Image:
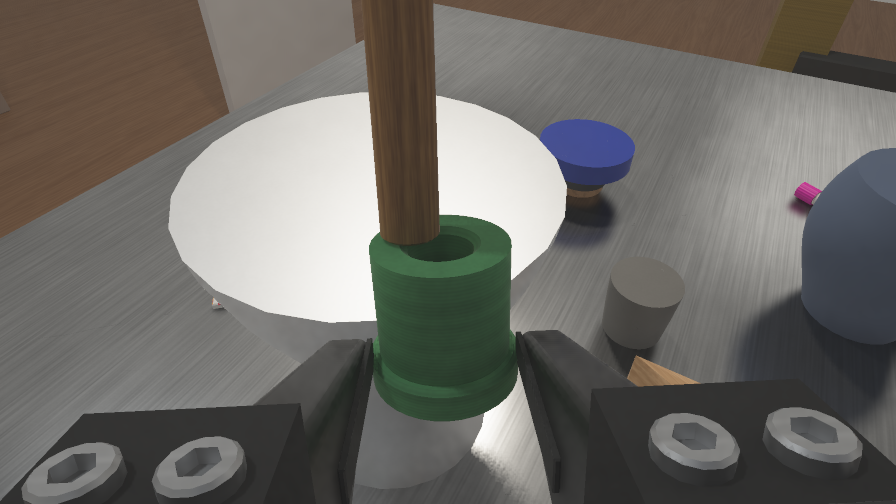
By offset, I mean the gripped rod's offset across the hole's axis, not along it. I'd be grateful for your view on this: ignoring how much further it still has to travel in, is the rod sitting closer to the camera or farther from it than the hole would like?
farther
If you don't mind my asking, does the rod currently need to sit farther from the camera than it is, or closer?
closer
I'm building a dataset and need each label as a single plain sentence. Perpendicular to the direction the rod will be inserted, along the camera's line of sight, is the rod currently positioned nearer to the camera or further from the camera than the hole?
It is positioned further from the camera.
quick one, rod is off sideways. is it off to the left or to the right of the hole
to the left
